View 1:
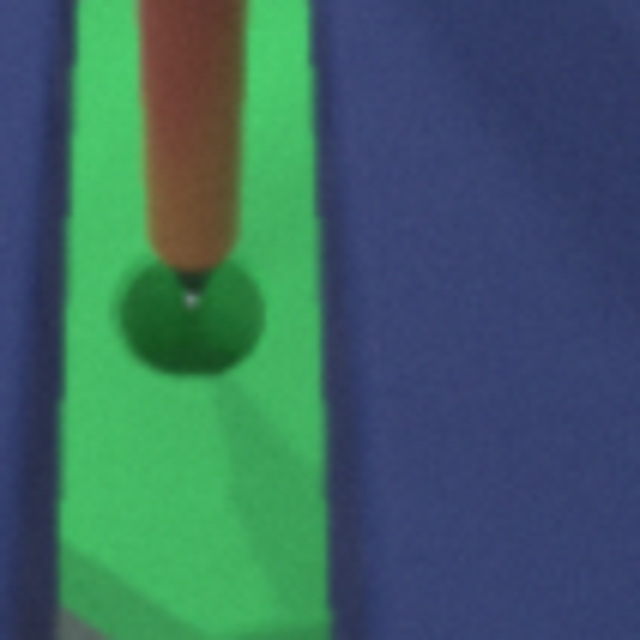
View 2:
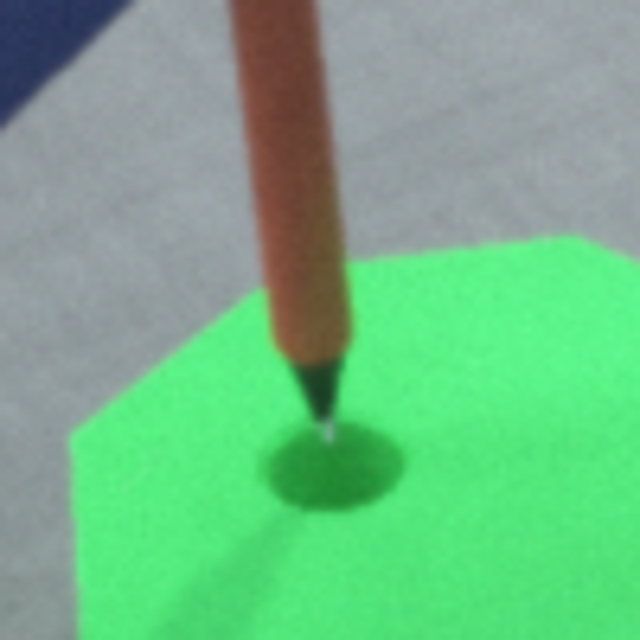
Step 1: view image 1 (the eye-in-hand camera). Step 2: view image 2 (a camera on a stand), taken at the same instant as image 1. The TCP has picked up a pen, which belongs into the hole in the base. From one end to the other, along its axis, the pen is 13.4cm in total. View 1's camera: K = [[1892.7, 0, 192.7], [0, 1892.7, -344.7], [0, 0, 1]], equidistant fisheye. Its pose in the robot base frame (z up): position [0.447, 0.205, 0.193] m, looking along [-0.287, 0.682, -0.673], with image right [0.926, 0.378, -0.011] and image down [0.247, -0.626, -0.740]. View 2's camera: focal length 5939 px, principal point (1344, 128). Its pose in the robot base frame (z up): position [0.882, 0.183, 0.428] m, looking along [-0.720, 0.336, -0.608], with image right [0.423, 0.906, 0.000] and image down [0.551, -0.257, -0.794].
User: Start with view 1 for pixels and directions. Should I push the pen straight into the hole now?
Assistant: Yes. It's lined up and straight, so slide it straight in.
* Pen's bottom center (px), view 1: (193, 300)
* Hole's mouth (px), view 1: (193, 309)
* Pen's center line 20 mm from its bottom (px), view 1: (193, 194)
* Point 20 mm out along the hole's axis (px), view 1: (191, 207)
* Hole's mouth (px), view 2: (335, 460)
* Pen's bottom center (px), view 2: (326, 439)
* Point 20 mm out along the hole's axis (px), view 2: (315, 312)
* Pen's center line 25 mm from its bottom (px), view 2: (303, 252)
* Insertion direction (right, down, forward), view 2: [0.00, 0.79, 0.61]
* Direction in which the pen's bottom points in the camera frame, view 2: [-0.01, 0.79, 0.61]
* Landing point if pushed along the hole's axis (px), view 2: (329, 464)
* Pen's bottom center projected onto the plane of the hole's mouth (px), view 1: (193, 315)
